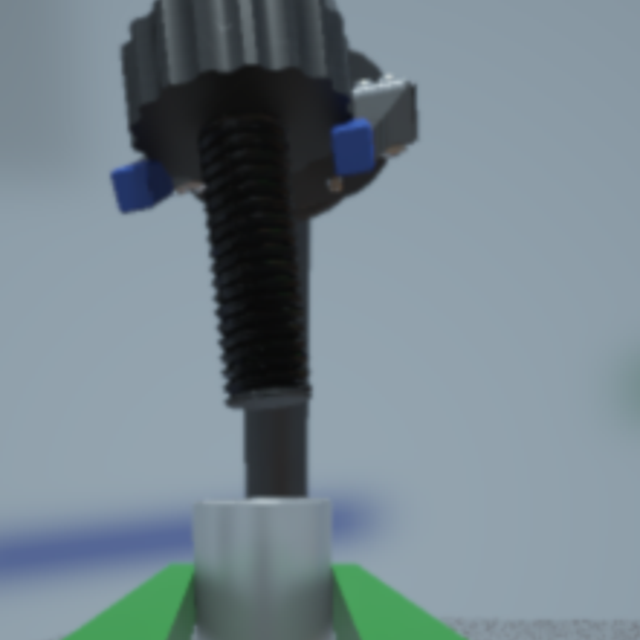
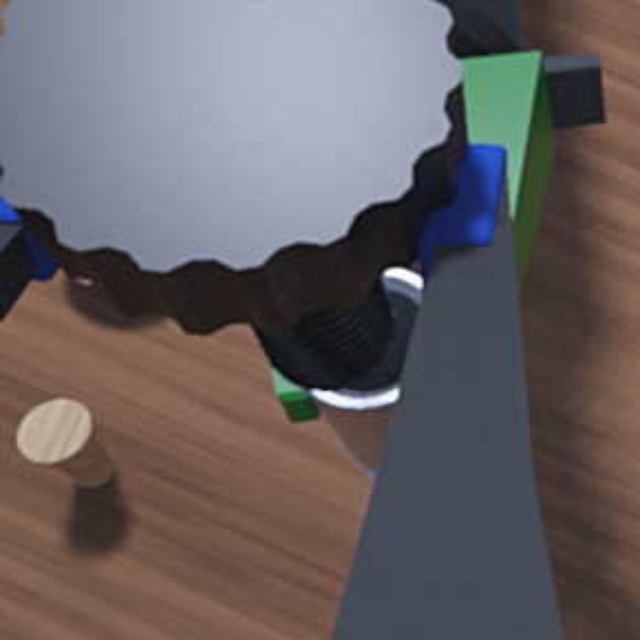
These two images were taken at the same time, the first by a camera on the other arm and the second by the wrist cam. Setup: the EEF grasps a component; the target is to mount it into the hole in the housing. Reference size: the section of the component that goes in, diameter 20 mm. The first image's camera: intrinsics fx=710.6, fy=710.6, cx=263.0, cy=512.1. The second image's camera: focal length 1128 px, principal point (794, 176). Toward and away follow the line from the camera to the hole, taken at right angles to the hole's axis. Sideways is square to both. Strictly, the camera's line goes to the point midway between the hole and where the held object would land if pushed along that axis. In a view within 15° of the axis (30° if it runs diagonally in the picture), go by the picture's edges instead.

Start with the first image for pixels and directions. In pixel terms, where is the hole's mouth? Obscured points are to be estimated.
(261, 499)
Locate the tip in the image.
(269, 403)
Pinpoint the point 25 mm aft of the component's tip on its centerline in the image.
(257, 286)
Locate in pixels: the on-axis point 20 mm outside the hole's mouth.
(259, 400)
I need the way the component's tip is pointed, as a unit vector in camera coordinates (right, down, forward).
[0.10, 0.99, 0.02]
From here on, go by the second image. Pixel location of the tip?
(332, 337)
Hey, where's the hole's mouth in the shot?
(369, 334)
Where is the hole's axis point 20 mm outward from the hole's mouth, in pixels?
(344, 287)
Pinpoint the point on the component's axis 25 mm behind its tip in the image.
(306, 269)
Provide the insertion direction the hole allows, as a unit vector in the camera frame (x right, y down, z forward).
[-0.11, 0.52, 0.85]
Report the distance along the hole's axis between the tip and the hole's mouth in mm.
20.5 mm
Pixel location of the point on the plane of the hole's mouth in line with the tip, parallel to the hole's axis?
(359, 382)
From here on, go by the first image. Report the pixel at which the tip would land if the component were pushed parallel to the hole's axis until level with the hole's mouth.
(270, 498)
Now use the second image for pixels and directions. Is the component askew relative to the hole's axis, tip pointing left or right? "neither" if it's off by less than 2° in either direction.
left
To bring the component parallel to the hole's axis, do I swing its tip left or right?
right
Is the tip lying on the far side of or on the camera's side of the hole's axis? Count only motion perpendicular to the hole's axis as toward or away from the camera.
camera's side
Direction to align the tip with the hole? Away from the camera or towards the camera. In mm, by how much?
7.4 mm away
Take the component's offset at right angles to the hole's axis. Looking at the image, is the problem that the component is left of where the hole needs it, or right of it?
It's left of it.
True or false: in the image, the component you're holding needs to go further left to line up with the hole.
False
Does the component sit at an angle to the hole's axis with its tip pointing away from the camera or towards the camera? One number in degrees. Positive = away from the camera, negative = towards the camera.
3
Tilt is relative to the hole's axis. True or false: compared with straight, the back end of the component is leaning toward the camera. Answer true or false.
true
